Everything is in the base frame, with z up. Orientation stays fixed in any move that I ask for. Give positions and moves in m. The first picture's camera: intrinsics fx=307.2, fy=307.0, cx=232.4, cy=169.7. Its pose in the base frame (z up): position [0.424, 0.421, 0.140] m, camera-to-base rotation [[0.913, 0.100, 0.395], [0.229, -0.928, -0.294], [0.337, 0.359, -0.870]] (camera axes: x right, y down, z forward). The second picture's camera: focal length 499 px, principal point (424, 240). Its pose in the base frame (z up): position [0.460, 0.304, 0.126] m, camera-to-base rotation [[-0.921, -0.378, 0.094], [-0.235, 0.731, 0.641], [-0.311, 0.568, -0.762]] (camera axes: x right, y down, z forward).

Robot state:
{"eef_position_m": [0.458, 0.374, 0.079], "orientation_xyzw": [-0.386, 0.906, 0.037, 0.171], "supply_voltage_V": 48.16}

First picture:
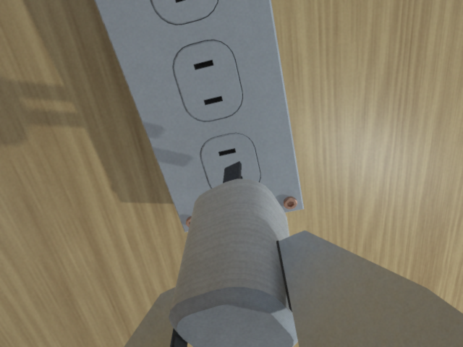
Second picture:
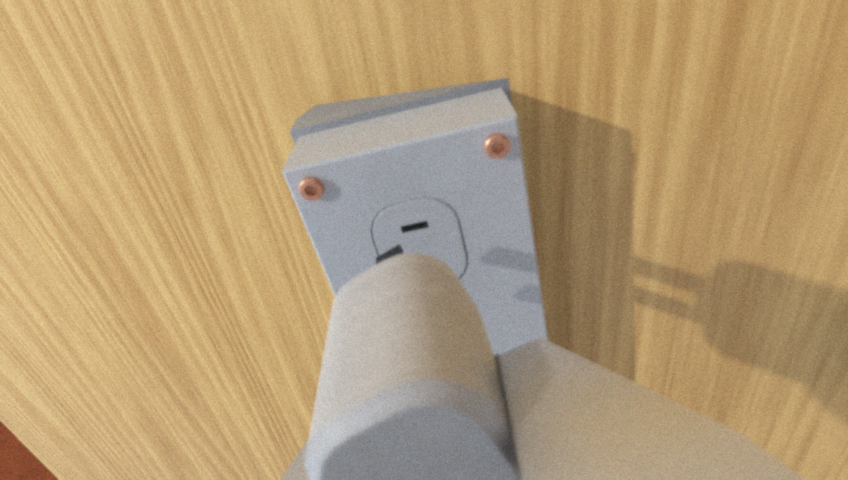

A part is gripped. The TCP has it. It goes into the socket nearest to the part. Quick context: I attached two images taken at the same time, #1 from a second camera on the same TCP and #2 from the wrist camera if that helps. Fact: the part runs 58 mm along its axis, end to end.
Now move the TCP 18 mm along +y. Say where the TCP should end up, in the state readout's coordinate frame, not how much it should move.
[0.458, 0.392, 0.079]

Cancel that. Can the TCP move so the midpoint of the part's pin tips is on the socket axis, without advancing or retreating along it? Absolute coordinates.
[0.454, 0.373, 0.078]
